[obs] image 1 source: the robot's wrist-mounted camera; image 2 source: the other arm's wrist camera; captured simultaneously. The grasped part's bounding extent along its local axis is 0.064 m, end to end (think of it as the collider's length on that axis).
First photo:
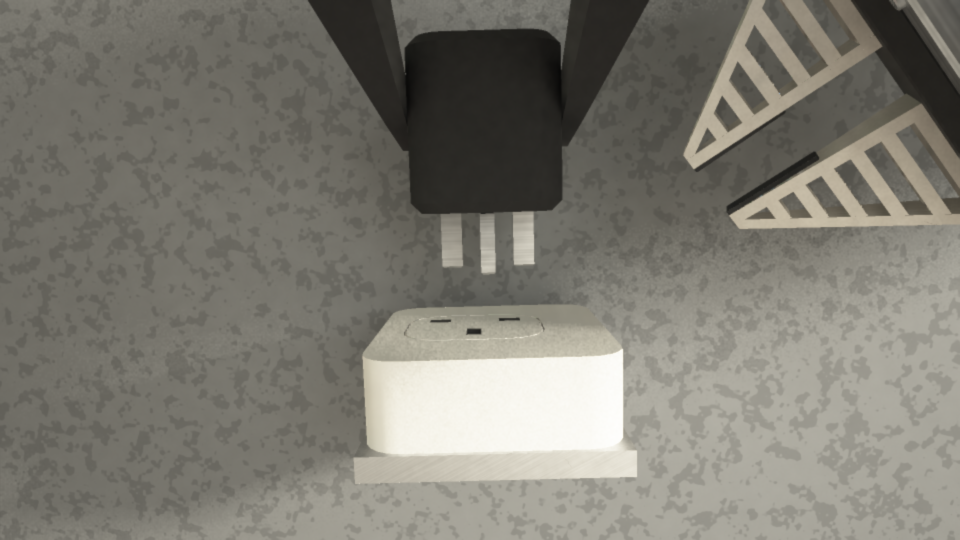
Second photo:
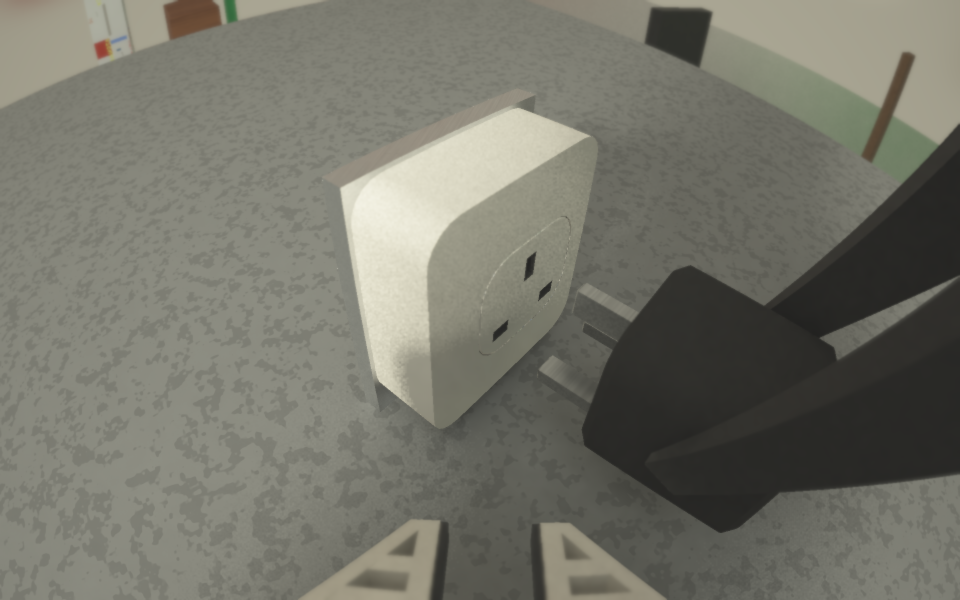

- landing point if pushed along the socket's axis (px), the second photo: (518, 285)
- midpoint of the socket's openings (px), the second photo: (527, 286)
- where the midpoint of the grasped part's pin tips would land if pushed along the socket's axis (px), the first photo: (490, 328)
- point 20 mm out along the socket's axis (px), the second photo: (586, 321)

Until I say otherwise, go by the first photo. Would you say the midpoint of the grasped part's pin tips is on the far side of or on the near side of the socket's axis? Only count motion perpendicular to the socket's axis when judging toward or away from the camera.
near side

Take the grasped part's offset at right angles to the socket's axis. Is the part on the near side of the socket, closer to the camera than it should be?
Yes
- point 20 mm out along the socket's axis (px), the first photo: (472, 261)
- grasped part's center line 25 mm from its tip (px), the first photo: (486, 184)
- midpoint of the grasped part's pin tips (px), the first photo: (488, 269)
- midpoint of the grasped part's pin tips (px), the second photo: (572, 318)
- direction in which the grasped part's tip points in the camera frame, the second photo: [-0.77, -0.48, 0.42]
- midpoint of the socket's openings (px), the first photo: (474, 326)
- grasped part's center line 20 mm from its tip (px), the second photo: (638, 357)
